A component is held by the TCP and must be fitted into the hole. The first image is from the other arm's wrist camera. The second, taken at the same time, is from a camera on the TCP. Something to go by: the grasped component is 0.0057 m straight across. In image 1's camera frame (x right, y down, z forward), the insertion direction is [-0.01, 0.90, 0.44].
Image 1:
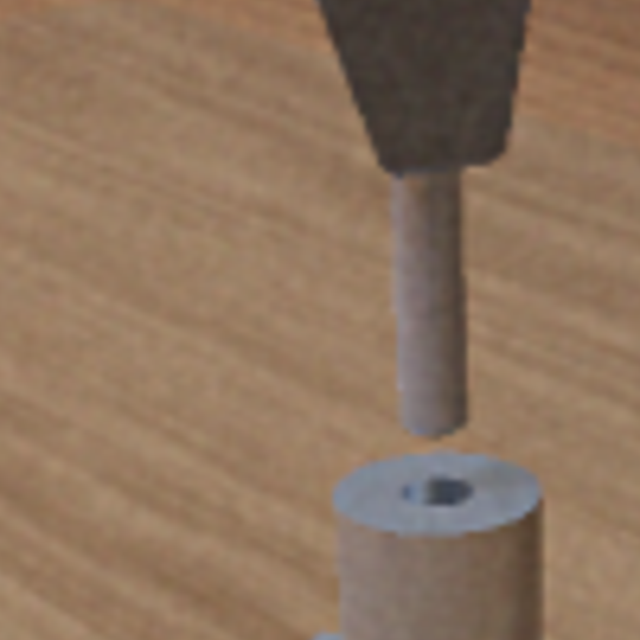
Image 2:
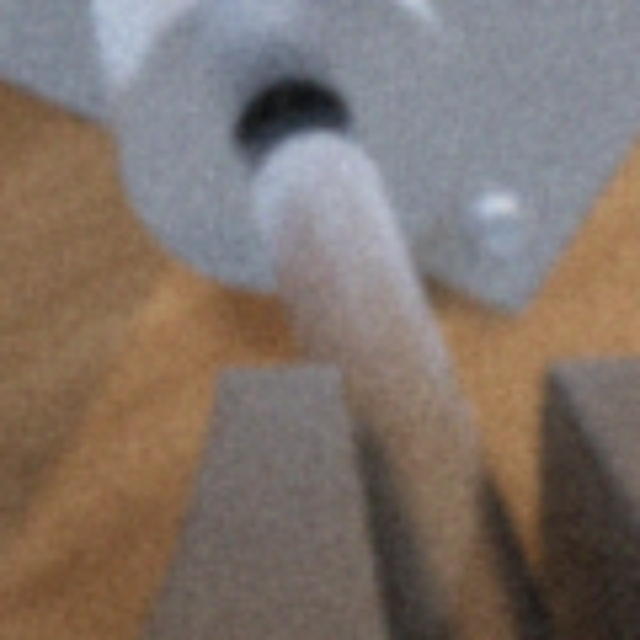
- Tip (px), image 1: [434, 426]
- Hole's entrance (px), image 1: [437, 492]
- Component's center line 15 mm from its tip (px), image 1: [428, 248]
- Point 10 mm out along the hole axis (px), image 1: [434, 377]
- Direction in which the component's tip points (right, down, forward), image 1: [-0.01, 0.90, 0.44]
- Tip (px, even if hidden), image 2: [313, 185]
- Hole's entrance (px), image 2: [294, 135]
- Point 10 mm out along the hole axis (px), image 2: [325, 227]
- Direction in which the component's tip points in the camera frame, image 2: [-0.15, -0.41, 0.90]
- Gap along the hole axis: 6 mm
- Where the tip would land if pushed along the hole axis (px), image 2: [296, 134]
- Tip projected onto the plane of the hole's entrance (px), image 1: [437, 491]
